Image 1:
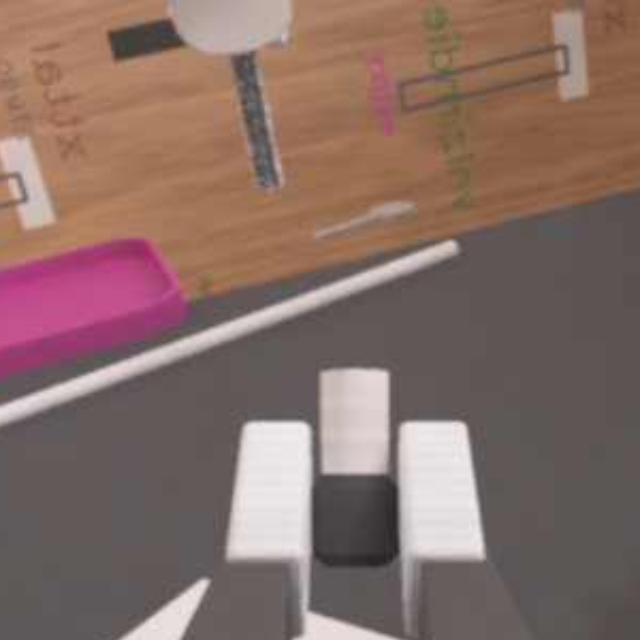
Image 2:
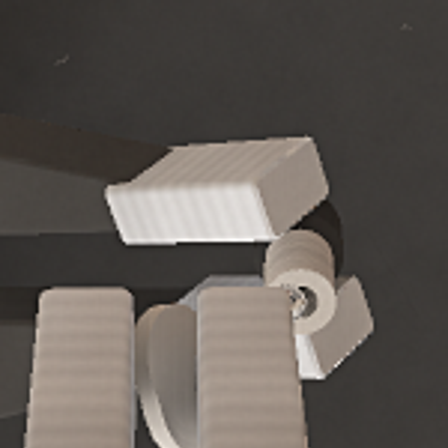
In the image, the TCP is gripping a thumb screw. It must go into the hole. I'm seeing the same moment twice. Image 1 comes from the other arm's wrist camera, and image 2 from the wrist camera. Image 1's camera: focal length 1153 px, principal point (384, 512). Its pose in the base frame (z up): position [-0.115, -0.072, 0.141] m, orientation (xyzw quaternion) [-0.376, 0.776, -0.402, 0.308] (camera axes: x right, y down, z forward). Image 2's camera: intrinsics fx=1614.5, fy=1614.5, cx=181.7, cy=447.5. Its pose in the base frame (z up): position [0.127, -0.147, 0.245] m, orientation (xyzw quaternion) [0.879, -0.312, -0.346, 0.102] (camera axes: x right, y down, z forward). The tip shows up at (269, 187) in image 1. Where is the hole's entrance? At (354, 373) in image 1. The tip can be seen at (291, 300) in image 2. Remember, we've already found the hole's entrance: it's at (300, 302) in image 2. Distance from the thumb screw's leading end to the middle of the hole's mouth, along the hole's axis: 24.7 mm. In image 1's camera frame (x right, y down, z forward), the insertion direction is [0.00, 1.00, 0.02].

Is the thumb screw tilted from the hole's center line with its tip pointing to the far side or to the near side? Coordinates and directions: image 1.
far side
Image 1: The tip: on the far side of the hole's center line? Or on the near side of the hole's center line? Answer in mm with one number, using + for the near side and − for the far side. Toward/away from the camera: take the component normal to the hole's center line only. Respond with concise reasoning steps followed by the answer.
Image 1: tip at (269, 187), hole at (354, 373)
Image 2: tip at (291, 300), hole at (300, 302)
Let g be the gap along the axis, d the offset away from image 1's camera, and s the offset to the right in image 1
s ≈ -11.0 mm
In image 1 it looks 24.3 mm out along the axis: 0.99 g - 0.1 d = 24.3
In image 2 it looks -0.9 mm across the axis (right is positive): 0.95 d + 0.31 s = -0.9
Solving: g = 24.8 mm, d = 2.6 mm
Answer: -2.6
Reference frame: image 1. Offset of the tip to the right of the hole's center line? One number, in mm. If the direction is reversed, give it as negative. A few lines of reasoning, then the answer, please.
Tip at (269, 187), hole at (354, 373)
Gap along the axis ≈ 24.7 mm
Pushed straight in, it lands at (270, 374)
Its miss has a component of 84.1 px left
Scale that way ≈ 7.62 px/mm
Offset = 84.1 / 7.62 = 11.0 mm
Answer: -11.0
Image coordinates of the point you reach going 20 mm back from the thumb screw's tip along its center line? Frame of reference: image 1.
(236, 26)
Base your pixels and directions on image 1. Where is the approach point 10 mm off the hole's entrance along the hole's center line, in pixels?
(354, 296)
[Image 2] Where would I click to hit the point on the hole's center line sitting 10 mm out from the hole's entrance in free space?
(301, 337)
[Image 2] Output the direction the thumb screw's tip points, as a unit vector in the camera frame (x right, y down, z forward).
[0.54, -0.41, 0.74]
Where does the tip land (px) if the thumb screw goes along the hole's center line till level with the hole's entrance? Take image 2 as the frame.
(289, 216)
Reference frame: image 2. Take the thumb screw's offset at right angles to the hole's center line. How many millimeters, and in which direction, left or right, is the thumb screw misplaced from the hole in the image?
1.0 mm, left
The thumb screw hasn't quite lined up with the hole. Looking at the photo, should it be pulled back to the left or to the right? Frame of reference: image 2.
It should be pulled back to the right.
